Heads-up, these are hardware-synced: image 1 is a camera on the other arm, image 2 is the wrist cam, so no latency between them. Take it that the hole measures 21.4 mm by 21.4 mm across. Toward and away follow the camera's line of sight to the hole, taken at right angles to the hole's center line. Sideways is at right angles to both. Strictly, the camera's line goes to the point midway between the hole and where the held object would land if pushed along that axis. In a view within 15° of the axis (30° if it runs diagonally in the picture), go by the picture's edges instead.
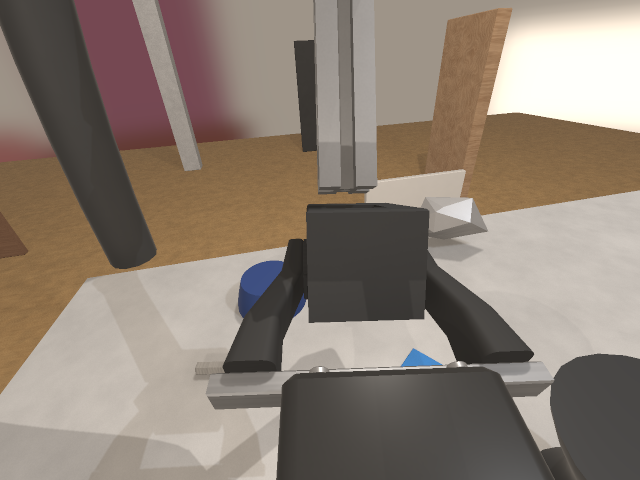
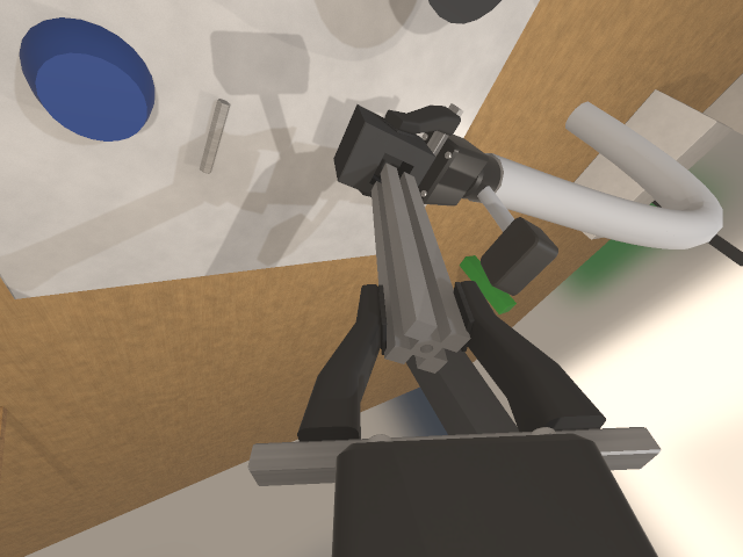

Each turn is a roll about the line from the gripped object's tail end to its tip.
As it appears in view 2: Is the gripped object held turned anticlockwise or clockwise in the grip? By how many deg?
Clockwise, 28°
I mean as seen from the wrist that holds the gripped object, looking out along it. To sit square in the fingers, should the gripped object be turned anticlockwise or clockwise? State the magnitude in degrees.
Anticlockwise, 28°
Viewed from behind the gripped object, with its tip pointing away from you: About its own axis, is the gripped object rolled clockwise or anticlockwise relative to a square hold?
Clockwise
